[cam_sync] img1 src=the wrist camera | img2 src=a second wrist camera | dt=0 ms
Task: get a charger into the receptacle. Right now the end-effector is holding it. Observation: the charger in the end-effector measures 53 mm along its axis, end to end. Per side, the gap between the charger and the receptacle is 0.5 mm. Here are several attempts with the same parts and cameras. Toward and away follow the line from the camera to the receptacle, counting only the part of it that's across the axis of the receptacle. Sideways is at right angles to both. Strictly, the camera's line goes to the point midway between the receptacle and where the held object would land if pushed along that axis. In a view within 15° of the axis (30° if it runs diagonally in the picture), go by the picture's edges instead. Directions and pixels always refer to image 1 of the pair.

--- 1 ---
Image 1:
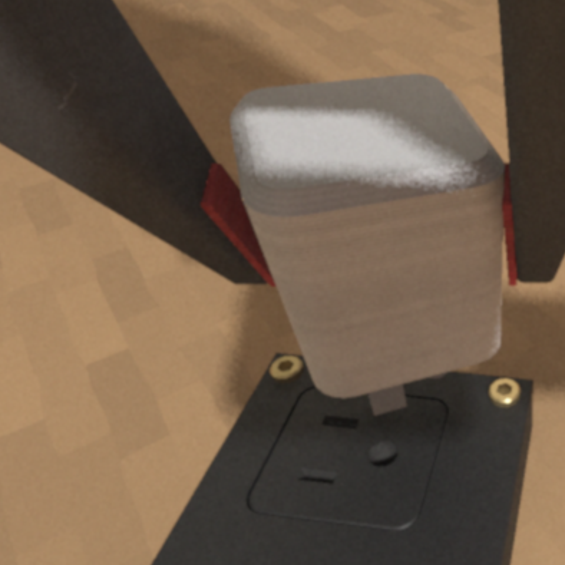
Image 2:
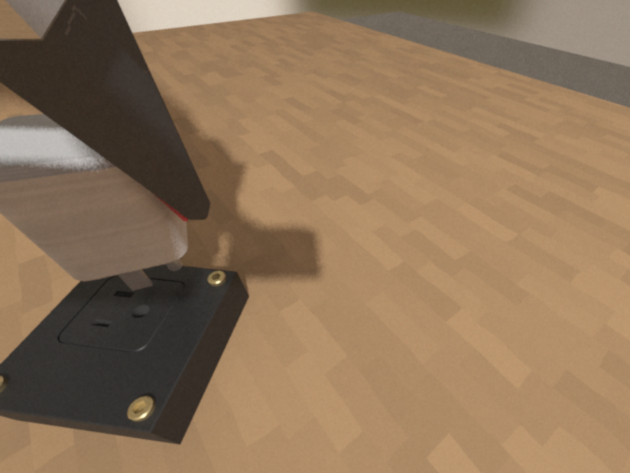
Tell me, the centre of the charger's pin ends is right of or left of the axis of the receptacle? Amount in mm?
right, 14 mm

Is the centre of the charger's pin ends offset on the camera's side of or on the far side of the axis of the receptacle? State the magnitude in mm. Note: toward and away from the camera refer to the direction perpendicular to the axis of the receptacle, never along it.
far side, 8 mm
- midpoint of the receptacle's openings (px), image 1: [354, 450]

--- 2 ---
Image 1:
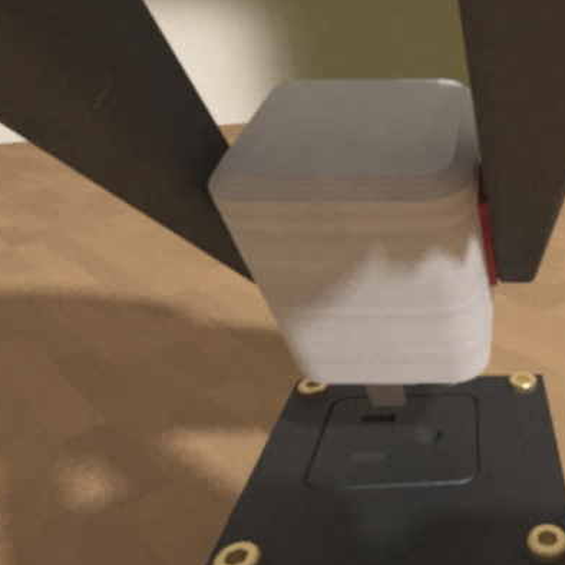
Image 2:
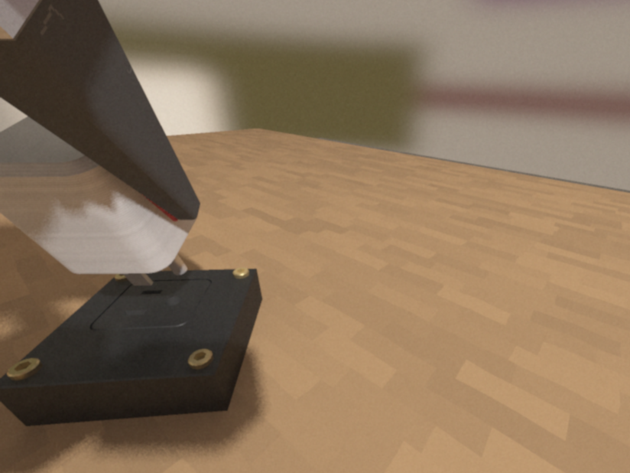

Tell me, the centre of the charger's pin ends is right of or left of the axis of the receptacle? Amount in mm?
right, 5 mm

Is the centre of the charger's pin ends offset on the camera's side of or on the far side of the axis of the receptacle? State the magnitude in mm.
far side, 3 mm
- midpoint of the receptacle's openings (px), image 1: [399, 435]

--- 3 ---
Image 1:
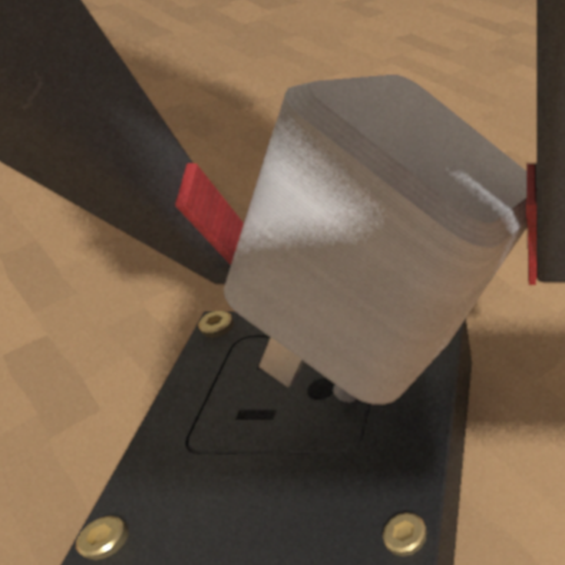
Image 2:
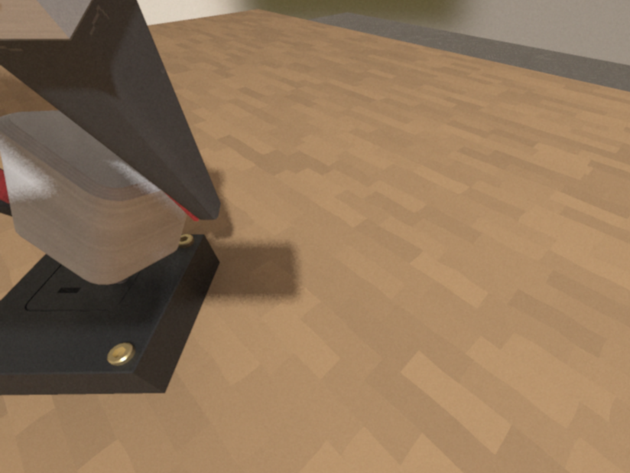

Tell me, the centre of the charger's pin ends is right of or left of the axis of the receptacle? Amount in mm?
right, 6 mm
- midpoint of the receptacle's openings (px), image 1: [292, 388]

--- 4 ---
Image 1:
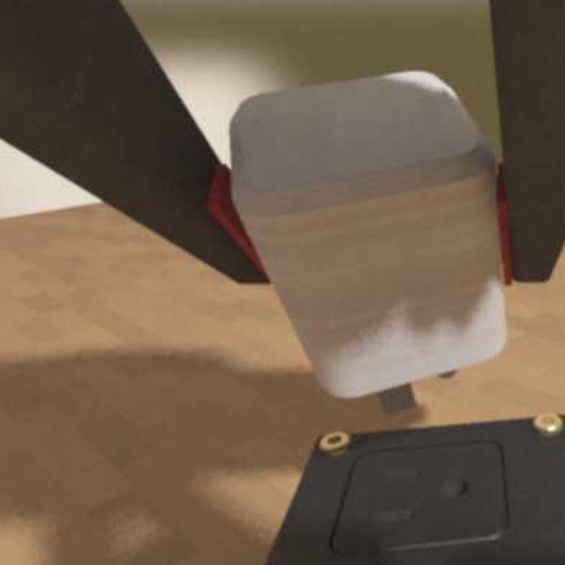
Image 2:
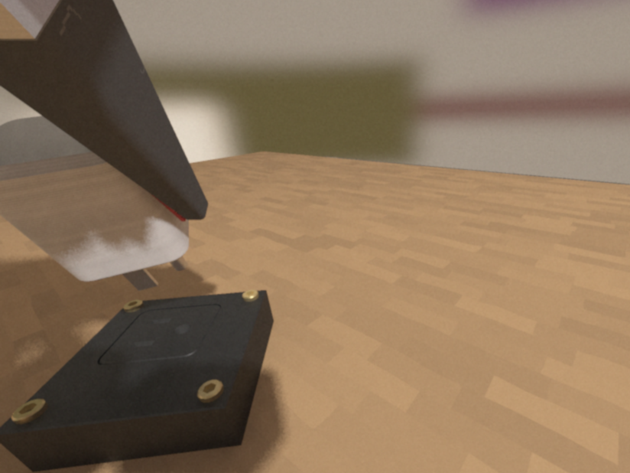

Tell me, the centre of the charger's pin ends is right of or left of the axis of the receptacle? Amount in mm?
right, 3 mm

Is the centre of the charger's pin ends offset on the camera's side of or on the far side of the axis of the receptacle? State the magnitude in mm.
far side, 12 mm
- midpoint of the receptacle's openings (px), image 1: [424, 490]

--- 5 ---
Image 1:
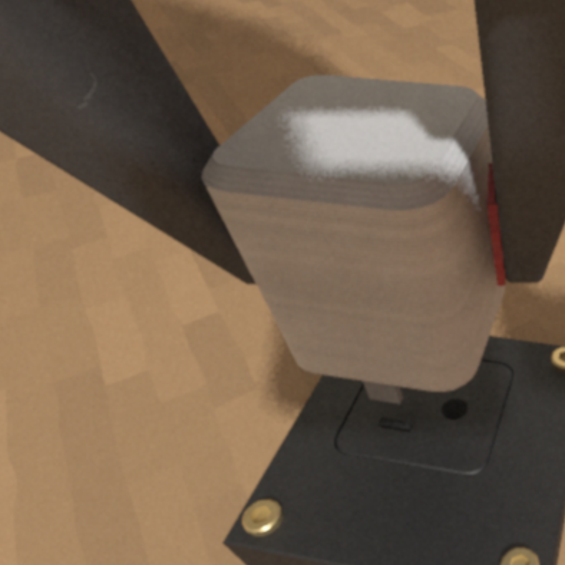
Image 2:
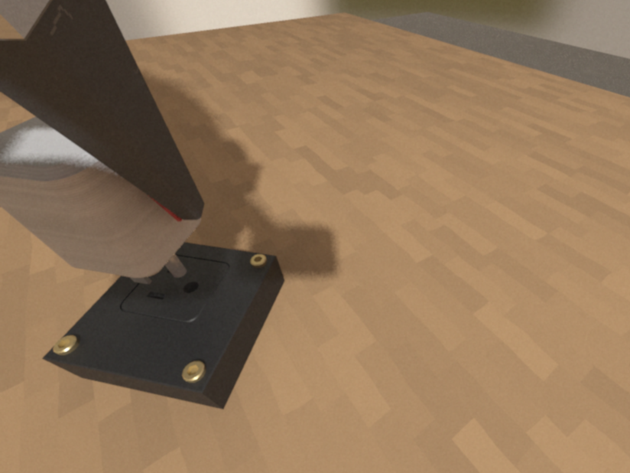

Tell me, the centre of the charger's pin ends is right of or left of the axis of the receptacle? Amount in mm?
0 mm

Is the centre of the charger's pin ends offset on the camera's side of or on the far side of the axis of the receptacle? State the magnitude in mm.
0 mm
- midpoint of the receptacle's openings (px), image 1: [428, 404]
